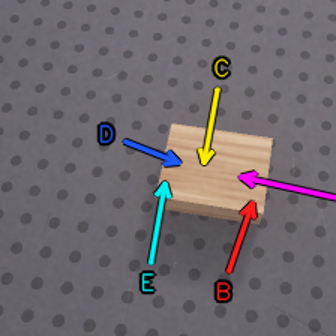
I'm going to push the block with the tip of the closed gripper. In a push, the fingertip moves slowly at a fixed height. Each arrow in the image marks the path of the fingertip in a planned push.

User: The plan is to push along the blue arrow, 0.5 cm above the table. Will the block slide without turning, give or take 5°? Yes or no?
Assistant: Yes
